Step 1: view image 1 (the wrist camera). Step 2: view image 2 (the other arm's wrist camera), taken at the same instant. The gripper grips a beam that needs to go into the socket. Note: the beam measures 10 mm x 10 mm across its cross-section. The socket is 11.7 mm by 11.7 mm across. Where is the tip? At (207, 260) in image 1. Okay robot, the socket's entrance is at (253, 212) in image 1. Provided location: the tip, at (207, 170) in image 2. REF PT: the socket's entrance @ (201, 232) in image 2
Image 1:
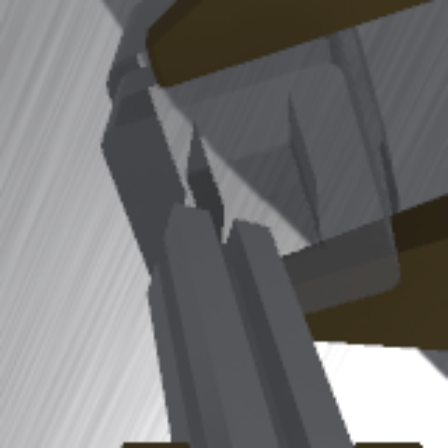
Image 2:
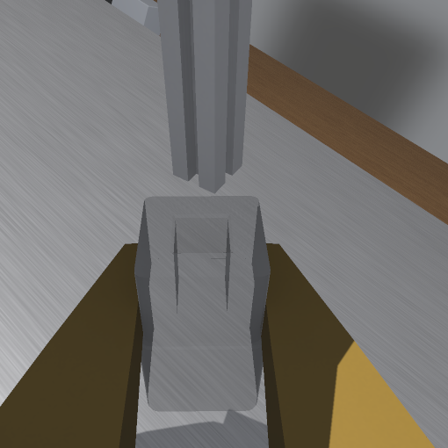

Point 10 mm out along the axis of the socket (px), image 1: (252, 248)
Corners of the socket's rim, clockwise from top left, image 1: (185, 178), (289, 146), (320, 245), (219, 274)
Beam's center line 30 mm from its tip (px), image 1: (243, 394)
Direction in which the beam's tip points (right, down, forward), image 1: [-0.11, -0.50, 0.86]
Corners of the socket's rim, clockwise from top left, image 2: (175, 215), (227, 215), (230, 250), (173, 251)
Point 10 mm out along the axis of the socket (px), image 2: (201, 193)
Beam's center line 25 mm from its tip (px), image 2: (206, 46)
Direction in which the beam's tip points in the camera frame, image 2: [0.02, 0.62, 0.79]
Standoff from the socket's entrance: 12.7 mm
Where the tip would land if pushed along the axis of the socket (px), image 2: (207, 219)
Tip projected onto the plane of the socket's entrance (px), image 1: (212, 213)
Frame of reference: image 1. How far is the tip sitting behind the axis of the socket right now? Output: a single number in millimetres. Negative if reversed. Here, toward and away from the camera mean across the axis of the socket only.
0.4
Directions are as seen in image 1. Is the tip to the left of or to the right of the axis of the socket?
Left
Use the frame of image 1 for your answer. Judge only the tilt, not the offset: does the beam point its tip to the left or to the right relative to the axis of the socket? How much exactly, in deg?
Left, 7.9°
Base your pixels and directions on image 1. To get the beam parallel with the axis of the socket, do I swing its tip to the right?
Yes
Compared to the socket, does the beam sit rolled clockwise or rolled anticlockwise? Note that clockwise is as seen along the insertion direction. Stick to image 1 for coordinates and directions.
Clockwise
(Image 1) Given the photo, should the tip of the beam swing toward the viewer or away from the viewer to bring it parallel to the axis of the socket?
Toward
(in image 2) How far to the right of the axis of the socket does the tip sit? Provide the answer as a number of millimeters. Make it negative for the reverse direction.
1.2
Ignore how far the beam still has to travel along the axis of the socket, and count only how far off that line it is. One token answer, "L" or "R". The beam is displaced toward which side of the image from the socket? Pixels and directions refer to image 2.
R
